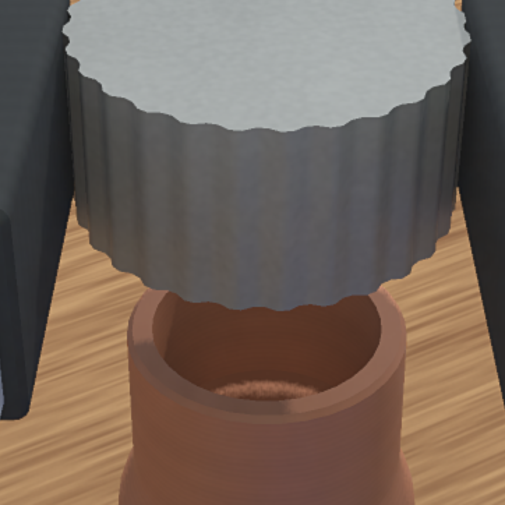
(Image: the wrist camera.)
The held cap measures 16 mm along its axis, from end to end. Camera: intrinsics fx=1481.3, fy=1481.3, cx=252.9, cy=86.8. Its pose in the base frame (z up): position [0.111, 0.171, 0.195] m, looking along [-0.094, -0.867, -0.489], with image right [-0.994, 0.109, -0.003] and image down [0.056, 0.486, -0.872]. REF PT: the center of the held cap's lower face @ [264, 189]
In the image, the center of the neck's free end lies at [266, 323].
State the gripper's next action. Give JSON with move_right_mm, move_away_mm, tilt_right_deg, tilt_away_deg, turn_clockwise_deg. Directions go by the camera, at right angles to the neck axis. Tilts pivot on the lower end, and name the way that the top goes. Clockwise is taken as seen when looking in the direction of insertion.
{"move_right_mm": 0.2, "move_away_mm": 3.7, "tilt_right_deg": -1, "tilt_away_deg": 1, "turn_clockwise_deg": 0}
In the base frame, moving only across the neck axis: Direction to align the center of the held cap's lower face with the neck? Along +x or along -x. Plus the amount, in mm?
0.6 mm -x
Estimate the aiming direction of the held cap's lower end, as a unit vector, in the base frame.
[0.01, -0.03, -1.00]
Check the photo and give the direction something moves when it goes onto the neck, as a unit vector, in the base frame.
[0.00, 0.00, -1.00]
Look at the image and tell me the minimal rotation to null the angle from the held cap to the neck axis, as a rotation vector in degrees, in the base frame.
[1, 0, 0]
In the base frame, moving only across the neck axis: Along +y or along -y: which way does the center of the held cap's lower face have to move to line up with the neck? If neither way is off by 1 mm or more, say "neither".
-y
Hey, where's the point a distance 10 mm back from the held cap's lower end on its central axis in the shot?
[265, 85]
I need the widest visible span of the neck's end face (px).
268
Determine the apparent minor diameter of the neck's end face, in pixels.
168
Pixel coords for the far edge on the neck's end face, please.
[266, 245]
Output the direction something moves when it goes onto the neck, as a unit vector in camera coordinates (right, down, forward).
[0.00, 0.87, 0.49]
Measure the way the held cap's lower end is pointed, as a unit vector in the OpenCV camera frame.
[-0.01, 0.86, 0.51]
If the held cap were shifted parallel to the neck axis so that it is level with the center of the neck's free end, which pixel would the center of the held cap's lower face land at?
[264, 350]
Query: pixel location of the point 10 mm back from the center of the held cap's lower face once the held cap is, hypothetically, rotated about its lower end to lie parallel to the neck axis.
[264, 83]
